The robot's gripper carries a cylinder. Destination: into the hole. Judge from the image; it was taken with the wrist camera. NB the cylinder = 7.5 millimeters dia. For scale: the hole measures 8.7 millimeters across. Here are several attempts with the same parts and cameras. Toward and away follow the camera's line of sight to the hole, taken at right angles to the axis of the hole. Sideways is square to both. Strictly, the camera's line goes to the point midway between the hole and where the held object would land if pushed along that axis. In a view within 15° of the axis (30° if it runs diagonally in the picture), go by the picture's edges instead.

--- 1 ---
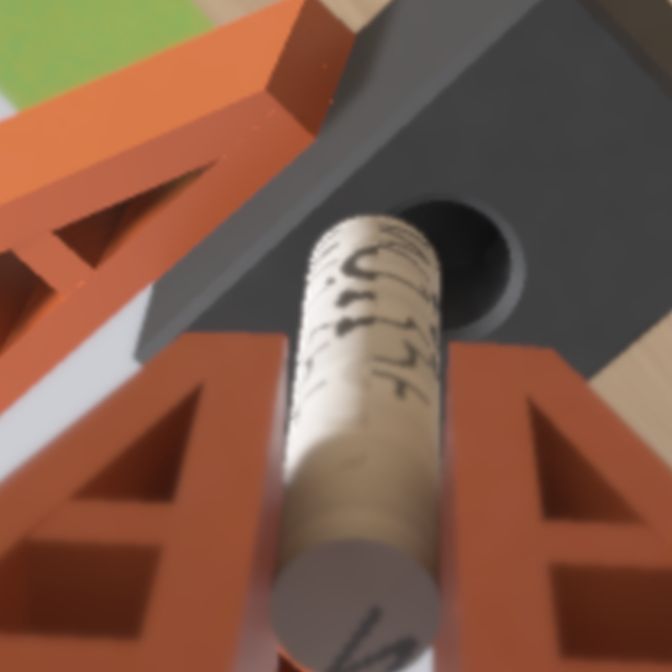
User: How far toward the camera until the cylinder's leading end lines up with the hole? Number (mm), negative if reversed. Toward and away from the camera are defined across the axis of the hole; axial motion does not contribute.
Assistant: -2.5
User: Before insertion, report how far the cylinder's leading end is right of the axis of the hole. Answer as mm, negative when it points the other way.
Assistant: -4.0
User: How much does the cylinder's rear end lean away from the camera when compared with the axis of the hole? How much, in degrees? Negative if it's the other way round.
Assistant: 1
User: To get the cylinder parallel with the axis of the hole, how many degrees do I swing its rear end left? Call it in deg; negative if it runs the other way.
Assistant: 0
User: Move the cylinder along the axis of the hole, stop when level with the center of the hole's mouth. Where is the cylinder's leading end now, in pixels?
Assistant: (376, 231)
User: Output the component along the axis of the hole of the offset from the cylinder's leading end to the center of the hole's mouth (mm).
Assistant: 7.0 mm

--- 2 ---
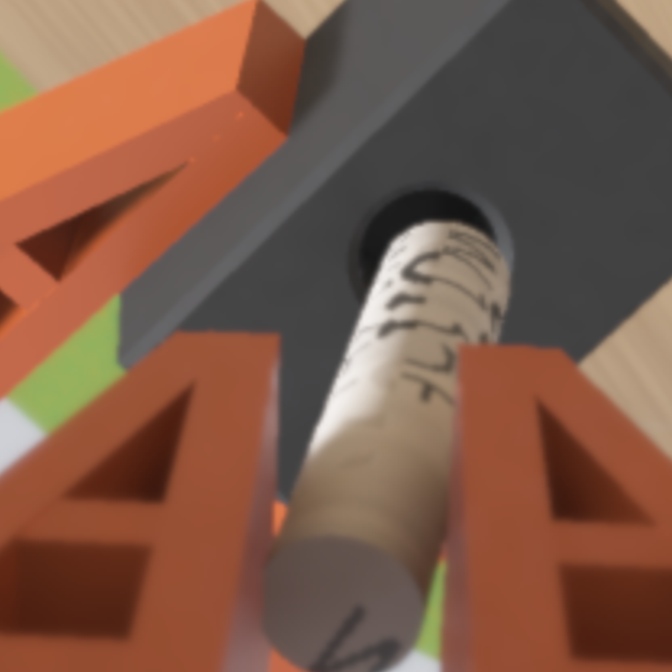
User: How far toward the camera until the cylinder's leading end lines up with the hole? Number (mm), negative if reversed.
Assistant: -1.4
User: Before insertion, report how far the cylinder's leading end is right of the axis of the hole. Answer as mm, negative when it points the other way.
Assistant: 0.4
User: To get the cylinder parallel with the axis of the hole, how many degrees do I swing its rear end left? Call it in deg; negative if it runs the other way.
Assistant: -14
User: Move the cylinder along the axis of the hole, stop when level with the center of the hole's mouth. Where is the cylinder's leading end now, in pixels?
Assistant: (430, 238)
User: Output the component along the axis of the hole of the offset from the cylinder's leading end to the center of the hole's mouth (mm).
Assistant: 7.4 mm

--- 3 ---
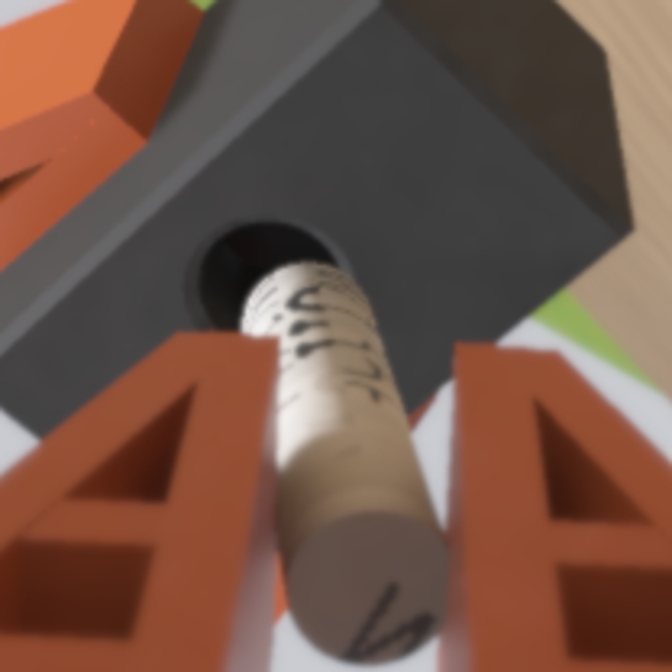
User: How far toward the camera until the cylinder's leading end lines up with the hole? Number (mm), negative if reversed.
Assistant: 0.6
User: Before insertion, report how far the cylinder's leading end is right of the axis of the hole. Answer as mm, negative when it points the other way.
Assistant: 2.5
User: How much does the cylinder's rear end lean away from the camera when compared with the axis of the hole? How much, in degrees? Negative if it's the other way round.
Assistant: -12
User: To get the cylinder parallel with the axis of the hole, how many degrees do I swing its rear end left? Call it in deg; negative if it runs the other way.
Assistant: 6
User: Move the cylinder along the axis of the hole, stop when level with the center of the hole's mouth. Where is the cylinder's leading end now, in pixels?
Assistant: (309, 306)
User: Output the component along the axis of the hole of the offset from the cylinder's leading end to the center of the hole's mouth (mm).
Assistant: 2.1 mm

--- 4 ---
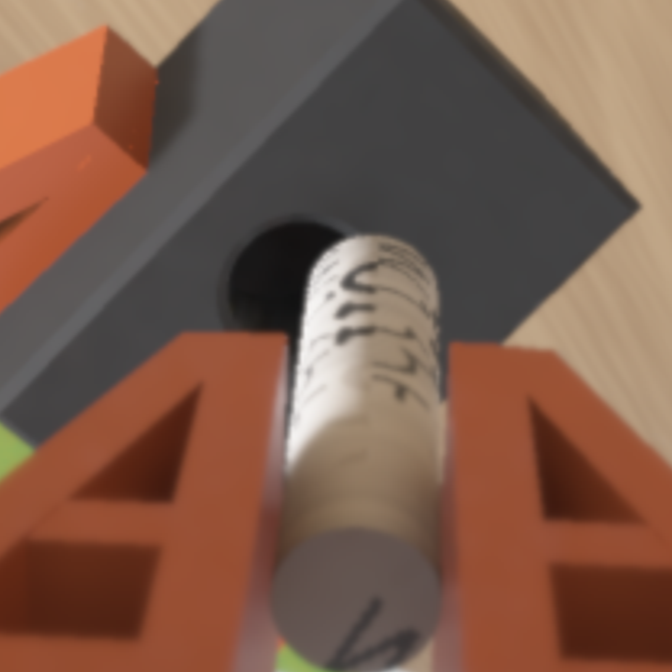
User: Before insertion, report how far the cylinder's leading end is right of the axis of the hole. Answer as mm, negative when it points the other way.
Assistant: 3.8
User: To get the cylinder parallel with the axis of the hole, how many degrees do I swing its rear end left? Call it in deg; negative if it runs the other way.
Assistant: -11
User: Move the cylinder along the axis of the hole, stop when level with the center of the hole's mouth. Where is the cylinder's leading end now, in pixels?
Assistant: (358, 268)
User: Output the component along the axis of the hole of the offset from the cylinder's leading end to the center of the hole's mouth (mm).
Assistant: 4.8 mm

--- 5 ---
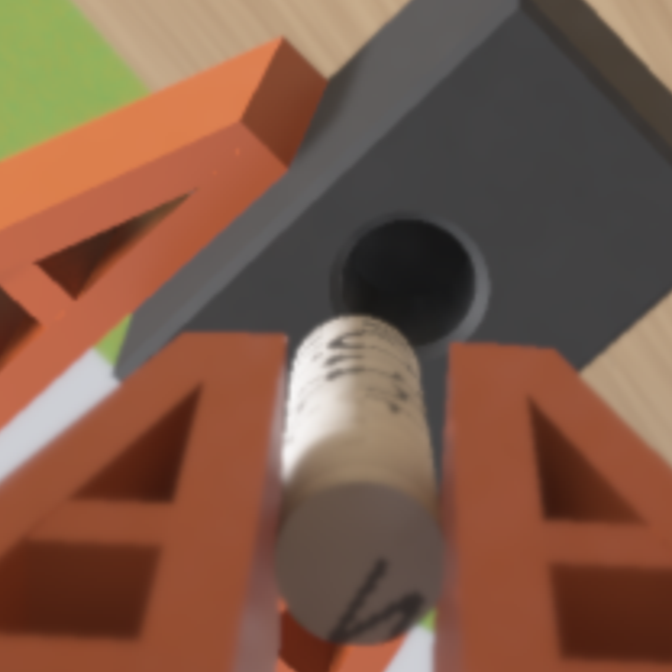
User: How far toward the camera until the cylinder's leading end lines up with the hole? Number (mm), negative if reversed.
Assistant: 1.6
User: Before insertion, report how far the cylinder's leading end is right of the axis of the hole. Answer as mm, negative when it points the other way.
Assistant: -3.1
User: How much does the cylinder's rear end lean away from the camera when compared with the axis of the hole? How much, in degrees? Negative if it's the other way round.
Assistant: -9
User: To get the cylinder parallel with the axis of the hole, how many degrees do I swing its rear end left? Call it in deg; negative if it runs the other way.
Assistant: 1
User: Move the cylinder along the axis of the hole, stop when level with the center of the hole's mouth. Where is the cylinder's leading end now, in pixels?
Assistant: (360, 309)
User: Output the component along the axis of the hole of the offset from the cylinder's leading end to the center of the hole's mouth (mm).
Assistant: 12.1 mm

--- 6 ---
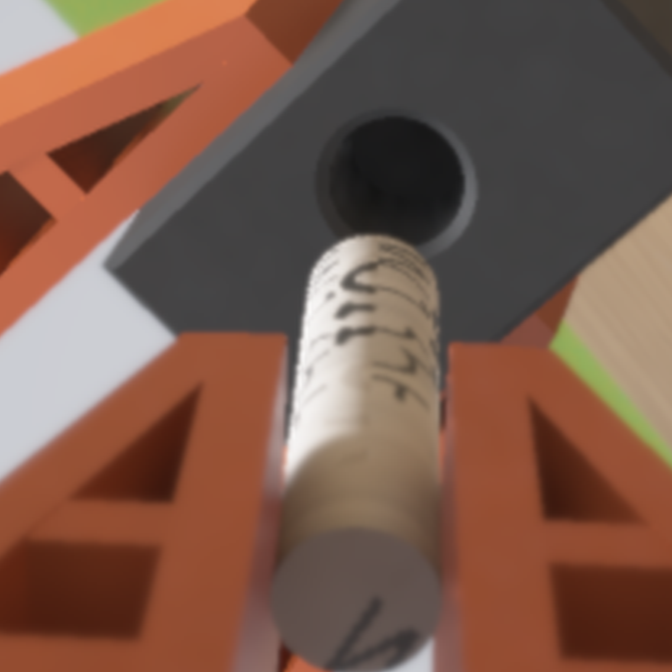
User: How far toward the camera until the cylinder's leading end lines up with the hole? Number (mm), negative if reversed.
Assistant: 2.6
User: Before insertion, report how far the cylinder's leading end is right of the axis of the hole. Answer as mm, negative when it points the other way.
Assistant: 1.0
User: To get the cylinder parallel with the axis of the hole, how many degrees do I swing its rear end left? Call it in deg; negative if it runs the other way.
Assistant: 6
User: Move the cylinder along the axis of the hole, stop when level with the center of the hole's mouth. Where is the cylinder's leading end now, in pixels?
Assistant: (397, 229)
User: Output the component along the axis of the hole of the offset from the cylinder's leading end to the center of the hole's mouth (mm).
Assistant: 12.2 mm

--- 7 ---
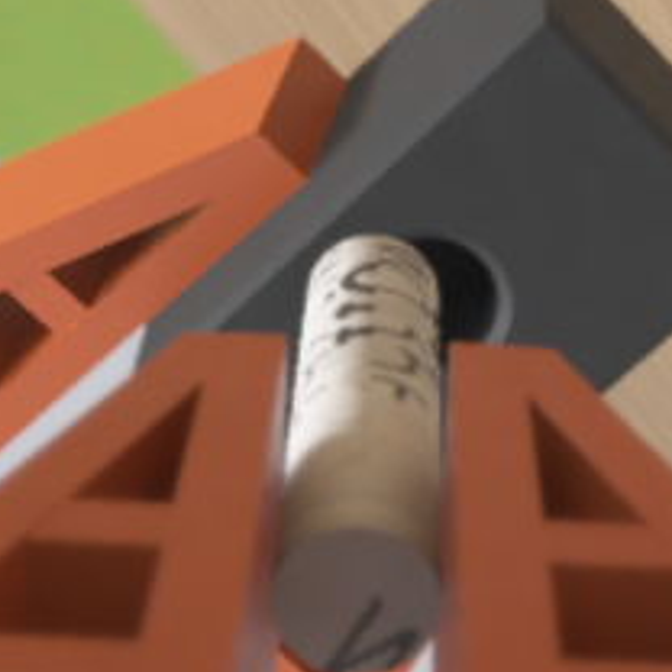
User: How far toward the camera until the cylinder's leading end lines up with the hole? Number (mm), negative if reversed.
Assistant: -3.8
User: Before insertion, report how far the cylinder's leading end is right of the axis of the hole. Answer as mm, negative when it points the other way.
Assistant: -3.4
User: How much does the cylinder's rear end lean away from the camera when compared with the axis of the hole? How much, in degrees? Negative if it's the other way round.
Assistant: 0
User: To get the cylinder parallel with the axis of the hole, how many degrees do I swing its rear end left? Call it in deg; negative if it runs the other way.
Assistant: 0
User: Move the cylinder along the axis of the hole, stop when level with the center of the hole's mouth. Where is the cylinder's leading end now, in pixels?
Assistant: (375, 248)
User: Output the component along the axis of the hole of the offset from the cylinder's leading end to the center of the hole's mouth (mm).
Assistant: 8.1 mm

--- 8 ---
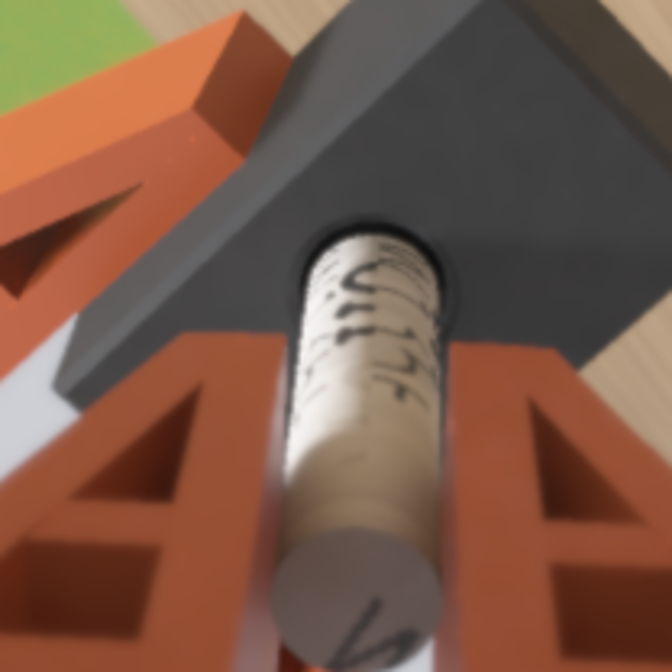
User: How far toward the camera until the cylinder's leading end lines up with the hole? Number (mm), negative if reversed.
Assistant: 0.0
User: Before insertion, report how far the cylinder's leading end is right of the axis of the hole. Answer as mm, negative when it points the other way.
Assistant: 0.0
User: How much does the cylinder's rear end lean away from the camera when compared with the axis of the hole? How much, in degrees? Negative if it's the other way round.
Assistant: 0
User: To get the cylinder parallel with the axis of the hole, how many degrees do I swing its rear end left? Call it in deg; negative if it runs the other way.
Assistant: 0
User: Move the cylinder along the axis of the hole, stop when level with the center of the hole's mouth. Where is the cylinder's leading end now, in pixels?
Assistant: (373, 295)
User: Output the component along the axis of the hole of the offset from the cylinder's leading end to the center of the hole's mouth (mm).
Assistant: 0.2 mm
